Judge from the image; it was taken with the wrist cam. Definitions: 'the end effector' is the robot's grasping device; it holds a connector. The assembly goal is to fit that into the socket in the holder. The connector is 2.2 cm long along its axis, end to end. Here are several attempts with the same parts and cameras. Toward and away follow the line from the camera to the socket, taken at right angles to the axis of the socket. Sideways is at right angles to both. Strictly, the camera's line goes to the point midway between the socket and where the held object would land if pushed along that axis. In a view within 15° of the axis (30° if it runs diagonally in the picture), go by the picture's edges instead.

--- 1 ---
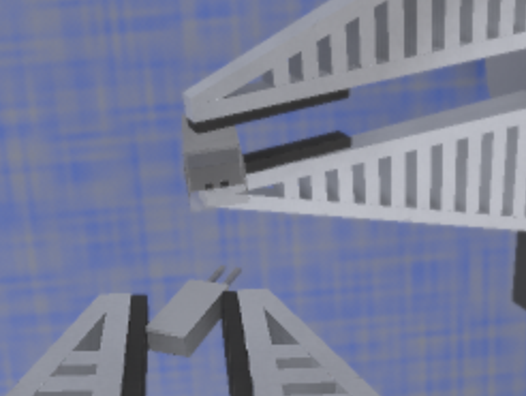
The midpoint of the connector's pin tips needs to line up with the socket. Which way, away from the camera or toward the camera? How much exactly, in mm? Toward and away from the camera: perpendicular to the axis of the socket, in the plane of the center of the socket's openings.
7.9 mm toward
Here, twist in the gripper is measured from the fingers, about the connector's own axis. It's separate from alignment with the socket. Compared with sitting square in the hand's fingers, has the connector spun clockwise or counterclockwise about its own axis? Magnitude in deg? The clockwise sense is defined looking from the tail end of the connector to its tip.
5 degrees counterclockwise
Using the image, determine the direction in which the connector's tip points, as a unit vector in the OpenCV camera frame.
[0.42, -0.53, 0.74]

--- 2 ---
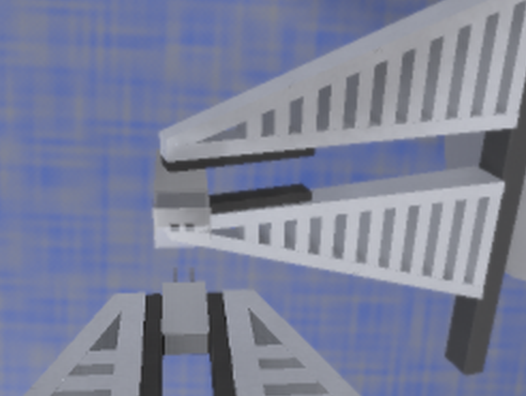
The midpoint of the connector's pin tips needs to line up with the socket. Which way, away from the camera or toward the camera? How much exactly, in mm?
0.0 mm
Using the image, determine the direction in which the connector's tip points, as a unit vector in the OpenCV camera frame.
[-0.03, -0.53, 0.85]

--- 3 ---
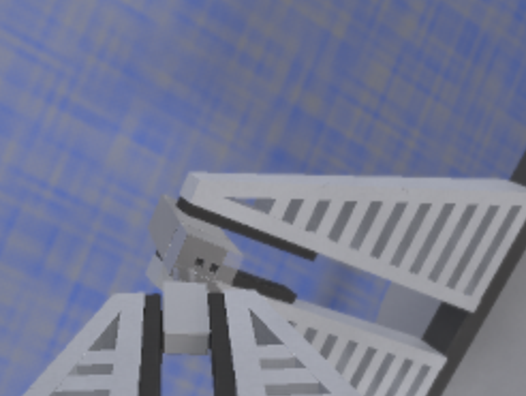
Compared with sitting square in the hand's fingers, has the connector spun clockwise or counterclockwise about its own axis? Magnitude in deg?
5 degrees clockwise
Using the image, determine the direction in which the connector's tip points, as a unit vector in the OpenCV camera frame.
[-0.03, -0.53, 0.85]

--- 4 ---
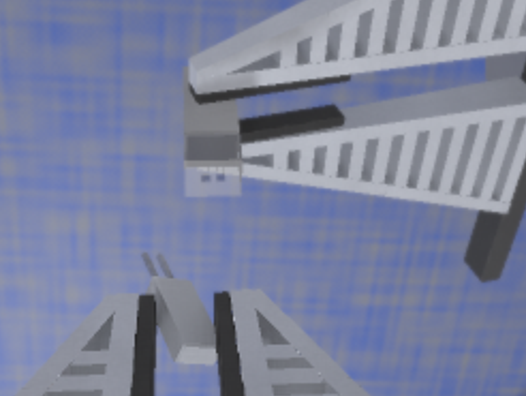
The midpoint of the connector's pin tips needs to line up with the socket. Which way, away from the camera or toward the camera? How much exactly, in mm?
0.5 mm away
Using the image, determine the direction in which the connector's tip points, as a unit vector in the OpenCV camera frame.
[-0.33, -0.69, 0.65]

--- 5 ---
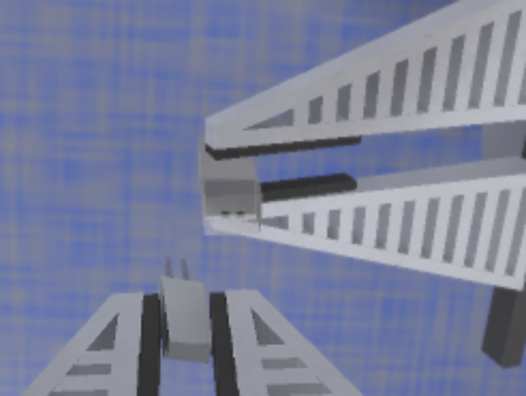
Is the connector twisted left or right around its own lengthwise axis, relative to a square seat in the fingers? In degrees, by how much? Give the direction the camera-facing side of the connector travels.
16 degrees right
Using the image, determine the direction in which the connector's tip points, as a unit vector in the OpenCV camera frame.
[-0.11, -0.64, 0.76]

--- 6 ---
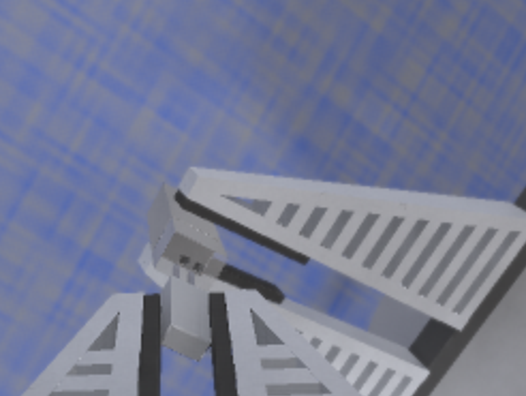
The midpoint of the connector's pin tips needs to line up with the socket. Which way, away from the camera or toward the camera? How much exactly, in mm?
1.2 mm away
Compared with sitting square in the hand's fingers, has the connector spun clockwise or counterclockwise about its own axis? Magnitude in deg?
30 degrees clockwise
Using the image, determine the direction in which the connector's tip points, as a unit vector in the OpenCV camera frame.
[-0.03, -0.53, 0.85]
